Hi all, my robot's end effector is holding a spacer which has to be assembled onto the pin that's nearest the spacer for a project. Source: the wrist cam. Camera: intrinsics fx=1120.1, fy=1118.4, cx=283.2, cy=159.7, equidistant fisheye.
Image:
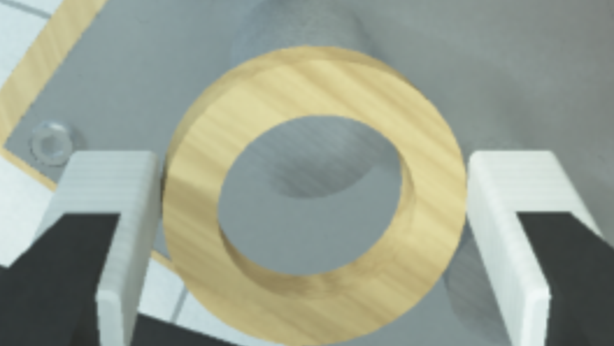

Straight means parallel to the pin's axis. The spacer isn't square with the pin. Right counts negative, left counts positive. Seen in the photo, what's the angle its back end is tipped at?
-7.3°
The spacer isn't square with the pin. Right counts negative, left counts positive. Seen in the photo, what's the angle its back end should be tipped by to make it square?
7.3°
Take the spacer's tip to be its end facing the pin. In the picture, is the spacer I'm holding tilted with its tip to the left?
Yes
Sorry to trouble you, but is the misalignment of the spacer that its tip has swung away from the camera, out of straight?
Yes
